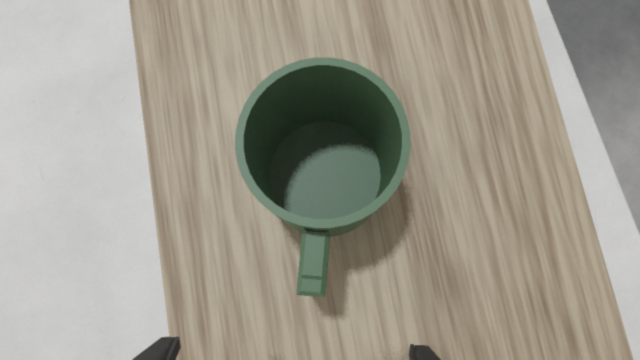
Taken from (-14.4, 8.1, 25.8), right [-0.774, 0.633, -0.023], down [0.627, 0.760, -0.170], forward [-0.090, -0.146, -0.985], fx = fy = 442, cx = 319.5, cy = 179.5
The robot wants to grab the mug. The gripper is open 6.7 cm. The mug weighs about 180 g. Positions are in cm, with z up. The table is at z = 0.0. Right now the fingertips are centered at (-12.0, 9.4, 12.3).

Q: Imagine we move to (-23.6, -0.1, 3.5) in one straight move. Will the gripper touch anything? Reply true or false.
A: true

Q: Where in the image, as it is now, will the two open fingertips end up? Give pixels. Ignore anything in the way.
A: (303, 26) and (426, 28)
